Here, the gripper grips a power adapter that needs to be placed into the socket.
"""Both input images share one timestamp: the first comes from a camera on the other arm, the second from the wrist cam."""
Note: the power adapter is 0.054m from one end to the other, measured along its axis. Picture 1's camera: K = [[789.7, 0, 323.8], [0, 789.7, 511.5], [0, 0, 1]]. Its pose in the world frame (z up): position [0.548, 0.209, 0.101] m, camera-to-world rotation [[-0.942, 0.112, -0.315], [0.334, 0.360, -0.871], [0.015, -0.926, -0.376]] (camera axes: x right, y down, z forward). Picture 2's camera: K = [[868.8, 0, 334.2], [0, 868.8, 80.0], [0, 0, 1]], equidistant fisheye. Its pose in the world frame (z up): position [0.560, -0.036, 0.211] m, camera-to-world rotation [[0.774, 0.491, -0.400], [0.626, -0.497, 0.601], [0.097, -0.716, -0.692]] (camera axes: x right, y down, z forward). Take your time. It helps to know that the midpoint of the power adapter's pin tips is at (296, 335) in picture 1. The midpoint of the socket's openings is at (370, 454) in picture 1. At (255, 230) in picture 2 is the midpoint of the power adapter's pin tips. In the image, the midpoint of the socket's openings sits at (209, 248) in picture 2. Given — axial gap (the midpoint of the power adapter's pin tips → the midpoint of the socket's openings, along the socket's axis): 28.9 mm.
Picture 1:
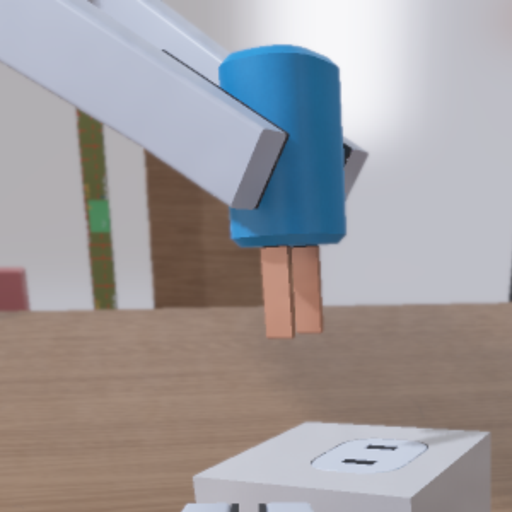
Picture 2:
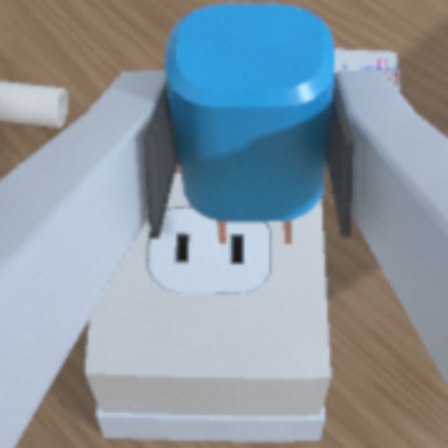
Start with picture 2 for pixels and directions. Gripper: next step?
Swing the power adapter's tail end 3° right, pivoting on its tip. Move the power adapter 9.8 mm left and 12.0 mm away from the camera. Then guide it straight in.
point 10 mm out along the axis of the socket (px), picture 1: (368, 412)
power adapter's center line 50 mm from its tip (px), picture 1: (281, 82)
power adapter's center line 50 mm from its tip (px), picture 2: (250, 63)
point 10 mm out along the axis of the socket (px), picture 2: (208, 226)
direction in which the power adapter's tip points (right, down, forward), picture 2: [-0.06, 0.65, 0.76]
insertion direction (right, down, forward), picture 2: [-0.10, 0.65, 0.76]
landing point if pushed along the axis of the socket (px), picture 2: (252, 295)
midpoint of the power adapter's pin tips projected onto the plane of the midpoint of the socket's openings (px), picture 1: (306, 462)
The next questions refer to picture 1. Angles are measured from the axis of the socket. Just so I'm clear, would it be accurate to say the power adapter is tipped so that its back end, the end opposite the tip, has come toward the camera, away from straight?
No
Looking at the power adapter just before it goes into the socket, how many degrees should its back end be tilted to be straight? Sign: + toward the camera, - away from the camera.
+2°
